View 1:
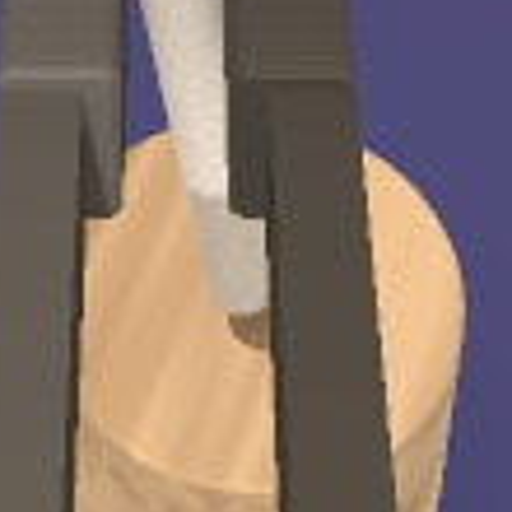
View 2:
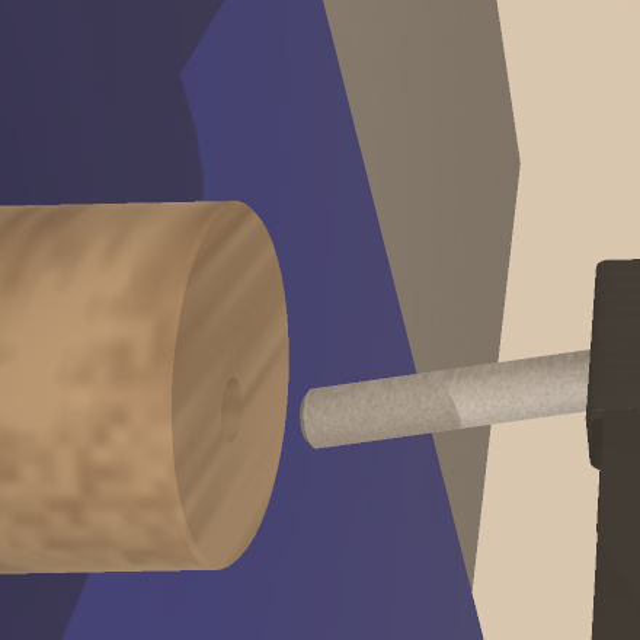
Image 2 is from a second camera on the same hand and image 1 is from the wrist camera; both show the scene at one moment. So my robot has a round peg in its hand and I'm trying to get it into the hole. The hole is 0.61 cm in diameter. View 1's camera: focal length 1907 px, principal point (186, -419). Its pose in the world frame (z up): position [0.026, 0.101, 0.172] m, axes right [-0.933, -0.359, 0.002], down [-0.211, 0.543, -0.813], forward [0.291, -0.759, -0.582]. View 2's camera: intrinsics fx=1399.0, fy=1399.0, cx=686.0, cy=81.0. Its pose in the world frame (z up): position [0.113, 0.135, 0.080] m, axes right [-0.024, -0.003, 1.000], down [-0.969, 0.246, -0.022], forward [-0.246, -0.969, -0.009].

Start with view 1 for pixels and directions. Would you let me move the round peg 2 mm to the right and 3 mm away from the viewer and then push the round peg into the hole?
Not yet. Tilt the round peg's rear end 9 degrees to the right, pivoting on its tip. Then make that move, and slide it straight in.
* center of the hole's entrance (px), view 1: (265, 316)
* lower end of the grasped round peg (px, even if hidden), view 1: (245, 287)
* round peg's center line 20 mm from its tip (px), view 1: (207, 115)
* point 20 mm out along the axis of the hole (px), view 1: (272, 156)
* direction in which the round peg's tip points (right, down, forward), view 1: [0.15, 0.81, 0.56]
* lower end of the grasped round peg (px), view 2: (309, 419)
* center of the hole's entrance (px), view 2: (231, 409)
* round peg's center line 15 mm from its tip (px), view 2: (467, 397)
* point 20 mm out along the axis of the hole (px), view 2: (443, 405)
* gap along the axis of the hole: 8 mm
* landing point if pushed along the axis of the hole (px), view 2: (219, 421)
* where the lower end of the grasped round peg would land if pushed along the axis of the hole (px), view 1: (243, 350)
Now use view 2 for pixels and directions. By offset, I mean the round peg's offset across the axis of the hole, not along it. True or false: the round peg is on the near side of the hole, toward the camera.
True
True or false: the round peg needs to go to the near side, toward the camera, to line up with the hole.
False
